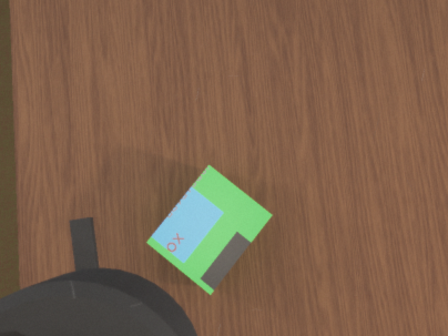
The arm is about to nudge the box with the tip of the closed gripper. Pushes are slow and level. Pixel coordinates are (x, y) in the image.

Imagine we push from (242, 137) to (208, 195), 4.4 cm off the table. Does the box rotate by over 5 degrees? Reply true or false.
true
